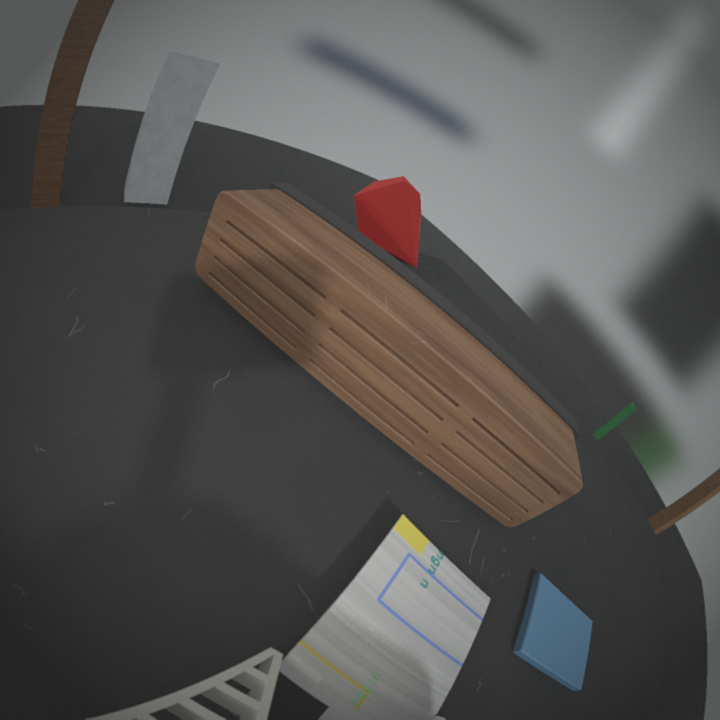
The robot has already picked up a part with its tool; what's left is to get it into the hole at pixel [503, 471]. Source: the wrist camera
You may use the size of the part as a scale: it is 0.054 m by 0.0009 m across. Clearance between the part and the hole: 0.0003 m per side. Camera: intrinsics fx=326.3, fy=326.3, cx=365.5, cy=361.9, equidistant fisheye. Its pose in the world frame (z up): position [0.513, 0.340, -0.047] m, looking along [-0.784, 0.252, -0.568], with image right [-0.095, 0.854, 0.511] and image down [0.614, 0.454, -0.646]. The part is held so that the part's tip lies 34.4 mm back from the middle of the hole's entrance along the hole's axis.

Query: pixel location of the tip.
(449,561)

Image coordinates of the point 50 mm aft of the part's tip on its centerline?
(383,672)

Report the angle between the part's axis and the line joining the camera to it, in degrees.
54.5°

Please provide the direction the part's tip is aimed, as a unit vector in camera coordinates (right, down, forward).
[0.52, -0.31, 0.80]

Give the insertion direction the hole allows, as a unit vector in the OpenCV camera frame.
[0.37, -0.43, 0.82]

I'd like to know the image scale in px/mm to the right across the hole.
2.4

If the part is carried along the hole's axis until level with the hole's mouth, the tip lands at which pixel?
(465,496)

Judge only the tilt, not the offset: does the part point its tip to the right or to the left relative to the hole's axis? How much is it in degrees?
right, 8.7°

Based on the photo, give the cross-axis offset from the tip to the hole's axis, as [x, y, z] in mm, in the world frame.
[-0.2, -0.5, 23.5]

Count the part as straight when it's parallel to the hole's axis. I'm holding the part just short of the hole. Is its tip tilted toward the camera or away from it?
Away from the camera.

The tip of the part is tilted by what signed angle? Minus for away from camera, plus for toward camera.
-6.9°

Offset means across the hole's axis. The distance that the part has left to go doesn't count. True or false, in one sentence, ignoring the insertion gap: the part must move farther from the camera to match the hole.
False, it must not move farther from the camera.

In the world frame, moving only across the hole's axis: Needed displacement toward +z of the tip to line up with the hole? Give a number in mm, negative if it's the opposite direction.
23.5

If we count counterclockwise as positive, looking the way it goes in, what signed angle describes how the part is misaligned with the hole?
-2.2°

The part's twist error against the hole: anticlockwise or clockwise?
The twist error is clockwise.
